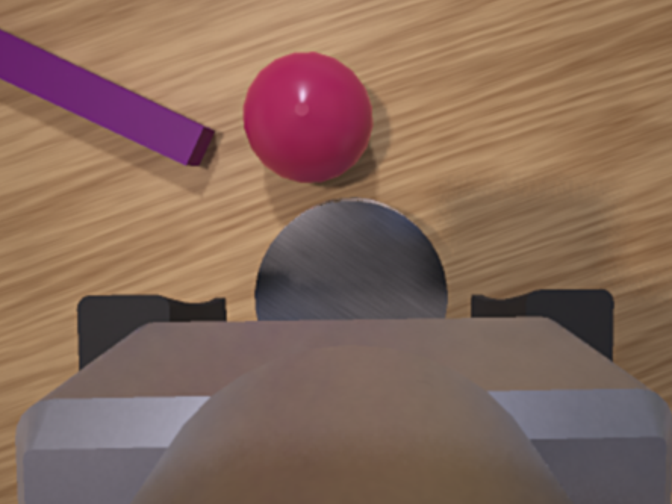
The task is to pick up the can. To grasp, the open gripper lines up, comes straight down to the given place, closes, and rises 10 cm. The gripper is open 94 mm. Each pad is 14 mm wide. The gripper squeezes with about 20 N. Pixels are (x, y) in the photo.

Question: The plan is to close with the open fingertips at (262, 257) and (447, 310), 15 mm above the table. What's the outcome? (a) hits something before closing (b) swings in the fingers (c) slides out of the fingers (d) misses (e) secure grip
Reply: e
